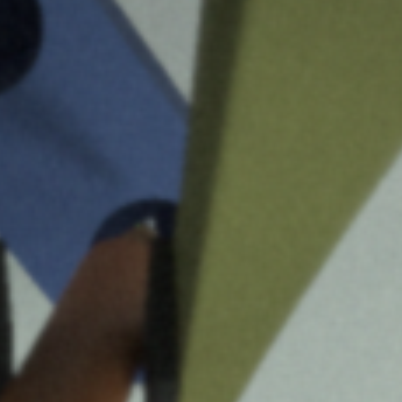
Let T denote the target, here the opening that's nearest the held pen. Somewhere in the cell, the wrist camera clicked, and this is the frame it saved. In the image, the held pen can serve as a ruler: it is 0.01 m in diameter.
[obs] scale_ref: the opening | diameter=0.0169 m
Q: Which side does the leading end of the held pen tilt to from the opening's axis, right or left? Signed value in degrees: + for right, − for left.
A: 10.2
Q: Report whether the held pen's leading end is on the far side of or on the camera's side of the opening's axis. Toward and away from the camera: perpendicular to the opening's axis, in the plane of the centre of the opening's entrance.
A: Camera's side
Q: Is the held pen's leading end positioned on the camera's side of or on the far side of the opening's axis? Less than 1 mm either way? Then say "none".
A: Camera's side
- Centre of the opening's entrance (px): x=152, y=261
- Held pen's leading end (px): x=149, y=222
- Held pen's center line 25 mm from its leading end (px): x=119, y=287
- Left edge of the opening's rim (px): x=88, y=274
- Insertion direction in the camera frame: [0.02, -0.44, 0.90]
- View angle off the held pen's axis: 17.5°
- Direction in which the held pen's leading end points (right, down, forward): [0.20, -0.44, 0.88]
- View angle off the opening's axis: 17.7°
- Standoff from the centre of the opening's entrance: 0.0060 m
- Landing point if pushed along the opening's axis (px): x=146, y=209
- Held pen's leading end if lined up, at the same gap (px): x=154, y=275
